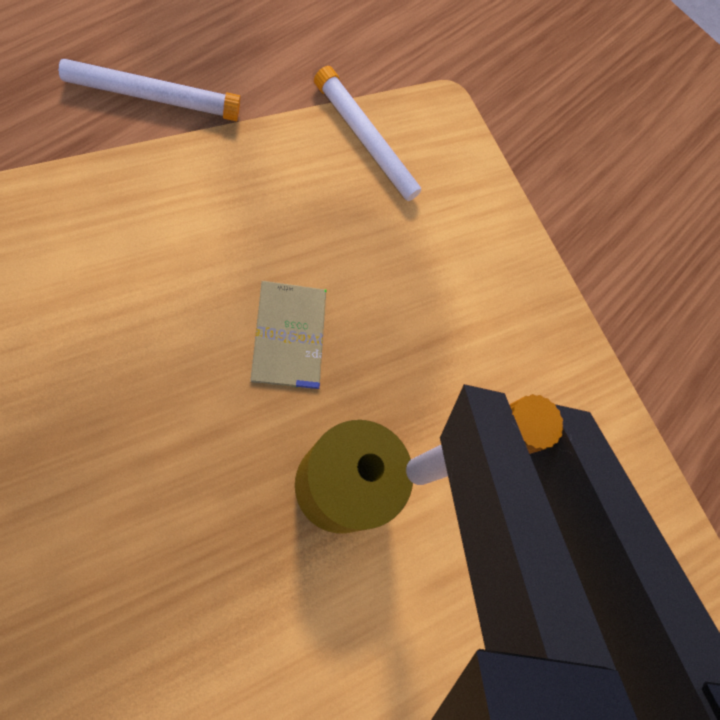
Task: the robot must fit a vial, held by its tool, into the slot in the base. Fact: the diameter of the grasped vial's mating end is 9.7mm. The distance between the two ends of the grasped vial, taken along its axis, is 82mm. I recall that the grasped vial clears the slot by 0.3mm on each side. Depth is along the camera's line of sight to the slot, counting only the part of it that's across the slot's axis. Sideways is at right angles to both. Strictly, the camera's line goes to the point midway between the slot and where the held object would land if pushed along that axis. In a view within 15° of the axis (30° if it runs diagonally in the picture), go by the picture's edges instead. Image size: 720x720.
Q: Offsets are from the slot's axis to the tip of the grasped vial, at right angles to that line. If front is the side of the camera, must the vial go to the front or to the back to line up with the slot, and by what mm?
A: To the front, 12 mm.

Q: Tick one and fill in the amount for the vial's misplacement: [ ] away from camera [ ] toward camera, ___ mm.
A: Away from camera, 12 mm

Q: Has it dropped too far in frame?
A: Yes

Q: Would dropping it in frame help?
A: No

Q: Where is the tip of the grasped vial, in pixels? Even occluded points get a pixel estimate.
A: (418, 471)

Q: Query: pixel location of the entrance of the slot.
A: (370, 467)

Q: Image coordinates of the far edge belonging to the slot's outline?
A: (383, 461)

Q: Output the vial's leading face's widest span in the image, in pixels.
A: 26 px

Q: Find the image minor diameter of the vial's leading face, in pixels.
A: 23 px

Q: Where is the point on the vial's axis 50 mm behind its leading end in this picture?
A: (477, 446)

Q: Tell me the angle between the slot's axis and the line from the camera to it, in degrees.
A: 16°

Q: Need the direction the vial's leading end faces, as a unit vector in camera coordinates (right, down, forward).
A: [-0.22, 0.32, 0.92]

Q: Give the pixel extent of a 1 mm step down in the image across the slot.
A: 2.8

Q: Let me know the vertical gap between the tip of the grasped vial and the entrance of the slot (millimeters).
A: 12 mm

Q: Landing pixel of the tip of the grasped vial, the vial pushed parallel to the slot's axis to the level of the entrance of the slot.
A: (408, 475)

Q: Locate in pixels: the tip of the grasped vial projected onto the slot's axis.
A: (379, 462)
